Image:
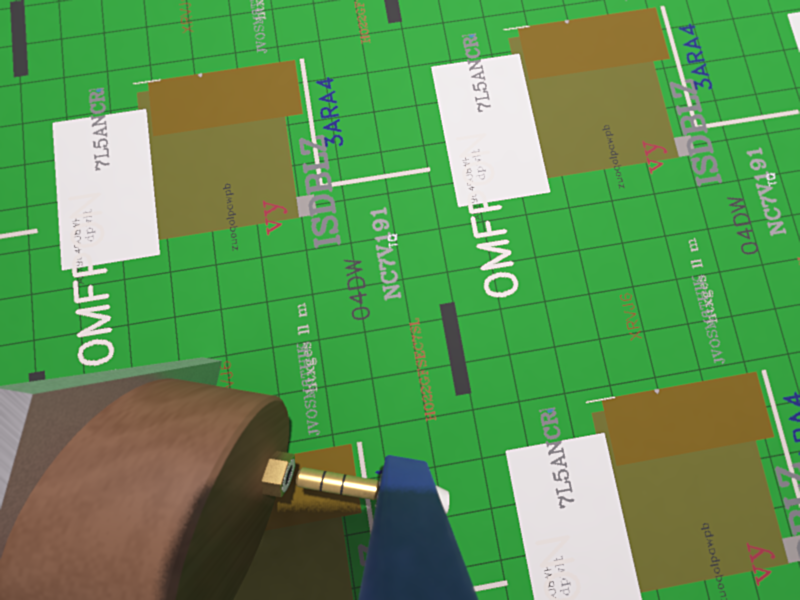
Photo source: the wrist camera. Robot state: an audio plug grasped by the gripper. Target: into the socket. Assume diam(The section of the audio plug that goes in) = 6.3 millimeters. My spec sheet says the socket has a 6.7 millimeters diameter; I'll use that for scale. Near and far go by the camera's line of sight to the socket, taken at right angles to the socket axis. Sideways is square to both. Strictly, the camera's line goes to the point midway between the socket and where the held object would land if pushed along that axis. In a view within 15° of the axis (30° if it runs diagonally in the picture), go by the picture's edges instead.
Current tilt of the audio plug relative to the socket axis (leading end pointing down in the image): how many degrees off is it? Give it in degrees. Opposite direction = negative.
0
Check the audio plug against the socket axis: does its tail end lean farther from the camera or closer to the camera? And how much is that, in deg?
0 deg
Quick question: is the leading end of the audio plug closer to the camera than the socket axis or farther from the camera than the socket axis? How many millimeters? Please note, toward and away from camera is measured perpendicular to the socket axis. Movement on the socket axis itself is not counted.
0.0 mm
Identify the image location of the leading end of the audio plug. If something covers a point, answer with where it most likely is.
(298, 476)
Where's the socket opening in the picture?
(288, 474)
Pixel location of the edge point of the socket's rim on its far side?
(290, 475)
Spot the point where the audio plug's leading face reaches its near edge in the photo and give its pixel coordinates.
(296, 476)
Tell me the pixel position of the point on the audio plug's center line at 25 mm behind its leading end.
(364, 487)
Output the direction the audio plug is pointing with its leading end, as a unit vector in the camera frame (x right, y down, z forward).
[-0.99, -0.16, 0.01]
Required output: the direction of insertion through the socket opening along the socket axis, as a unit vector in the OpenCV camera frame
[-0.99, -0.16, 0.01]
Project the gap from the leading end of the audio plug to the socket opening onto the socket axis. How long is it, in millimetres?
3.5 mm
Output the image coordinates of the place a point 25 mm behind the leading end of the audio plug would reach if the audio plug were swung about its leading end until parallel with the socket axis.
(364, 487)
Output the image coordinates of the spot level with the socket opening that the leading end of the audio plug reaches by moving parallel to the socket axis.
(288, 474)
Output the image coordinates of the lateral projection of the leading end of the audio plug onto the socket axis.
(298, 476)
